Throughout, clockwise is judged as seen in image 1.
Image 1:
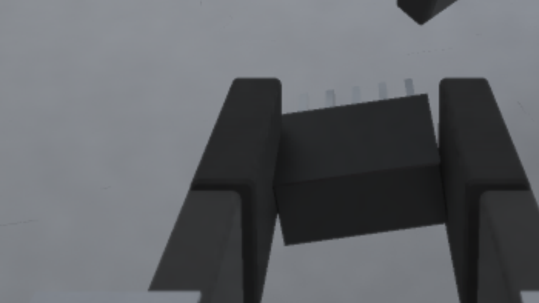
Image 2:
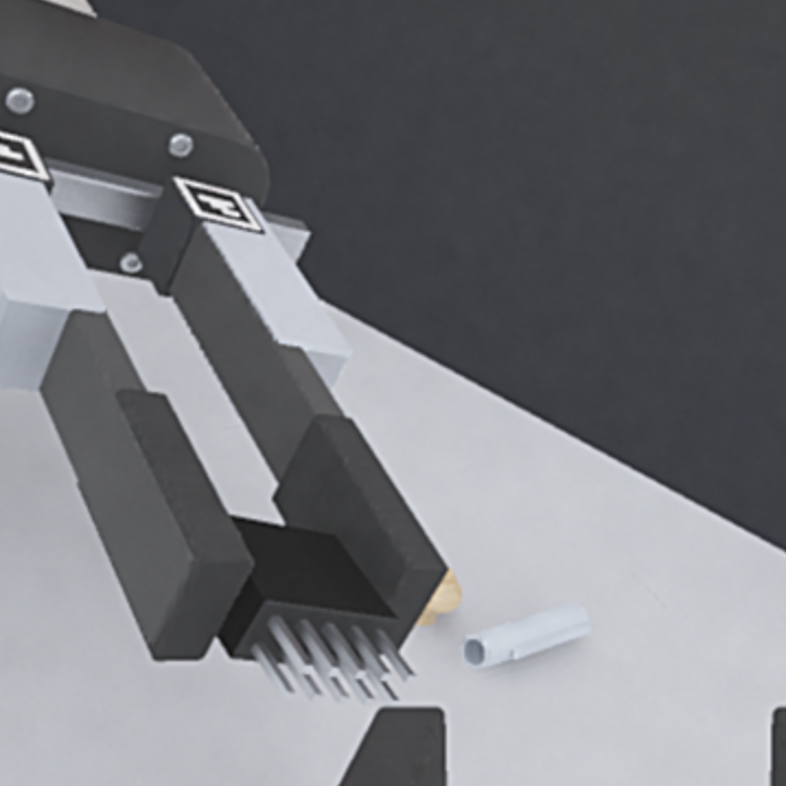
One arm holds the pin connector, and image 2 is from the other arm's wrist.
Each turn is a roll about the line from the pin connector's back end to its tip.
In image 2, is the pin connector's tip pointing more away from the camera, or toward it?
toward
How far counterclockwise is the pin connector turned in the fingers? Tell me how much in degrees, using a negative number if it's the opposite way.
9
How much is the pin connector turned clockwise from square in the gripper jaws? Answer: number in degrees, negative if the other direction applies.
-9
